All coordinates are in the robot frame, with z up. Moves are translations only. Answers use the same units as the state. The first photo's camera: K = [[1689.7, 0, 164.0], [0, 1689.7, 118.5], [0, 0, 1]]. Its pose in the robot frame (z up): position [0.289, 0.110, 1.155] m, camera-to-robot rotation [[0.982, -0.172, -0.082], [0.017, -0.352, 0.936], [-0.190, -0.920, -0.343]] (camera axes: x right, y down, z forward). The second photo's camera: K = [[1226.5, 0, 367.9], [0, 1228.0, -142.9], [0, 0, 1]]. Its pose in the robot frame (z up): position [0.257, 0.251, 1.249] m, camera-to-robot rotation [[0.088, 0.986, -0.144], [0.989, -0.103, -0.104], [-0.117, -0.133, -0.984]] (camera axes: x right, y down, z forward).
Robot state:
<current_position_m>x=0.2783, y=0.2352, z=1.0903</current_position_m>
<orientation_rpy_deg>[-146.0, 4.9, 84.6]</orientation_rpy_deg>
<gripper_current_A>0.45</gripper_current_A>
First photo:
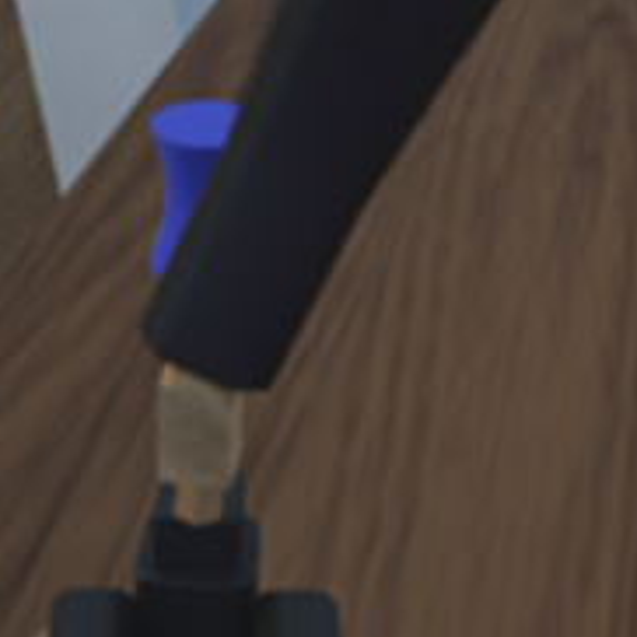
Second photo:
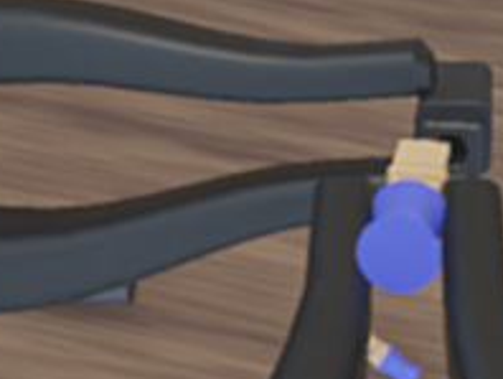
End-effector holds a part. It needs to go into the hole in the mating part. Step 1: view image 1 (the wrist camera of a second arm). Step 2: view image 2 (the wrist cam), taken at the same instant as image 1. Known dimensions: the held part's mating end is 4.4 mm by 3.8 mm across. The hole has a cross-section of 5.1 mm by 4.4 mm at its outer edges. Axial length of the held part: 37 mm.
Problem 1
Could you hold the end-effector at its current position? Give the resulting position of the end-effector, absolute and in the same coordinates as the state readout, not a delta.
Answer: x=0.2783, y=0.2352, z=1.0903

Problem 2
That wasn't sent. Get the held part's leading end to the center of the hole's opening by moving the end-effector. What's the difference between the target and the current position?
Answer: x=0.0000, y=0.0036, z=-0.0002
